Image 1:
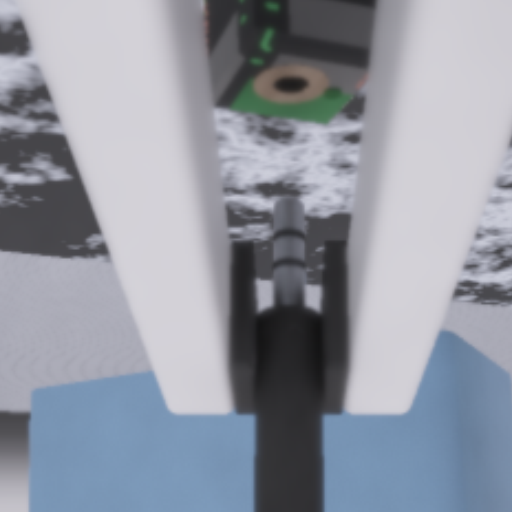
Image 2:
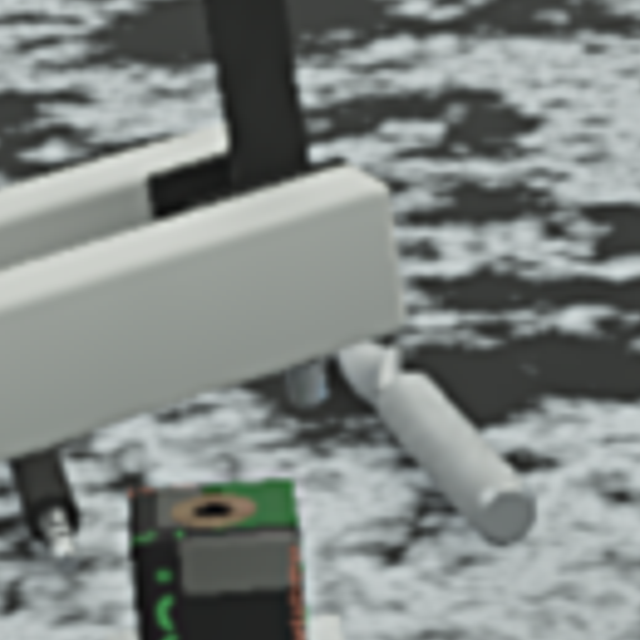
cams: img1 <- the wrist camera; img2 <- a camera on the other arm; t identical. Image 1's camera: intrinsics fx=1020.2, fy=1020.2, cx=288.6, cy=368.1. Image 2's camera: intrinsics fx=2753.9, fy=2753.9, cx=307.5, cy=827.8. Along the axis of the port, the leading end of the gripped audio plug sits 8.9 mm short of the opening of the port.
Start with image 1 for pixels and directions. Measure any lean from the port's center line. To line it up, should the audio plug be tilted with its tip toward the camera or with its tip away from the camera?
Tilt it 7° with its tip toward the camera.
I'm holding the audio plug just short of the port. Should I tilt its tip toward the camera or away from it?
Toward the camera.
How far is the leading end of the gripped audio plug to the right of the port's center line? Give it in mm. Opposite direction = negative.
-1
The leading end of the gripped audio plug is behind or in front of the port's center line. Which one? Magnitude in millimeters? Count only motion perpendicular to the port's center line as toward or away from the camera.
10 mm behind
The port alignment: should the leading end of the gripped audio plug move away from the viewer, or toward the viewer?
Toward
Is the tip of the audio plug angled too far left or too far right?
Too far right
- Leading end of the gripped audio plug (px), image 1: [289, 202]
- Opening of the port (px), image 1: [291, 84]
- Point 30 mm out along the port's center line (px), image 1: [301, 363]
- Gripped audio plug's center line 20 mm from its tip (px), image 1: [289, 369]
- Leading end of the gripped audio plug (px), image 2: [309, 400]
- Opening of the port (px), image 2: [213, 510]
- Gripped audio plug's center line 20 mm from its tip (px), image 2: [275, 196]
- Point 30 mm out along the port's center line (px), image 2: [188, 194]
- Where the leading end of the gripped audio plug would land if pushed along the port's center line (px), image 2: [314, 490]
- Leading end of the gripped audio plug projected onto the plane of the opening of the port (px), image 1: [286, 129]
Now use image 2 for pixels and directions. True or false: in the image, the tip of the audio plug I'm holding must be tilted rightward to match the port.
False
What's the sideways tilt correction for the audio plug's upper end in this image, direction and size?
Right, 5°
